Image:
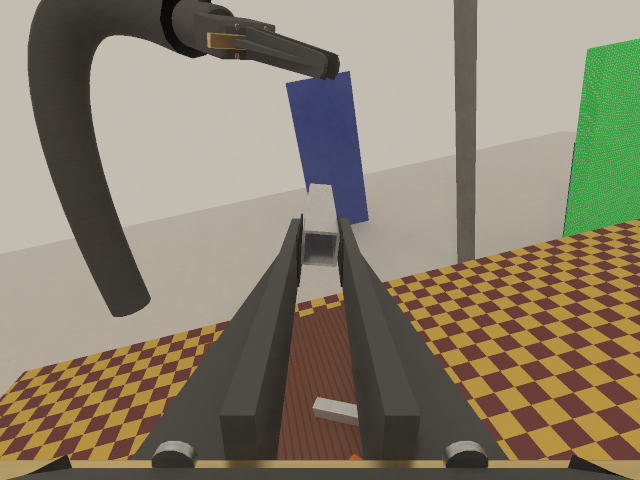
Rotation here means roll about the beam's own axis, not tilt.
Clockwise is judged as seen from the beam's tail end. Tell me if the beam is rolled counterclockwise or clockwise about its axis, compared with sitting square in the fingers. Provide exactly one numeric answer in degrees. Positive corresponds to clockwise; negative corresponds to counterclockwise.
5

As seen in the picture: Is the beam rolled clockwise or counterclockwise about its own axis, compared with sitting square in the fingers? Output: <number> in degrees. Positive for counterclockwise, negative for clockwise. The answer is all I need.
-5
